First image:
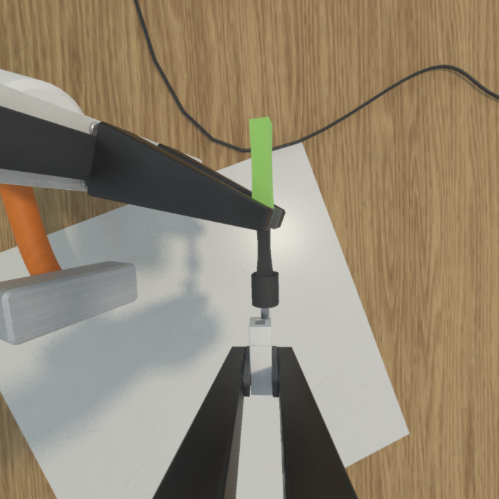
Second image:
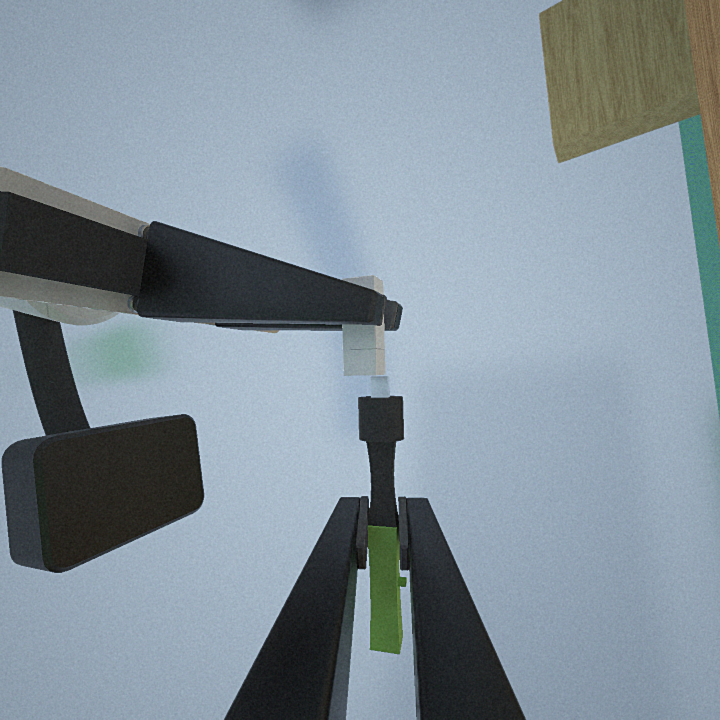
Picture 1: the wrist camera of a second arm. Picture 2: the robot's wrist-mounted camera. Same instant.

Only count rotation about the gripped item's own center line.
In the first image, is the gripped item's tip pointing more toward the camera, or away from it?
away
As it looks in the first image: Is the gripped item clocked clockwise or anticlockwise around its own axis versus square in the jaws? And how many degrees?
anticlockwise, 8°
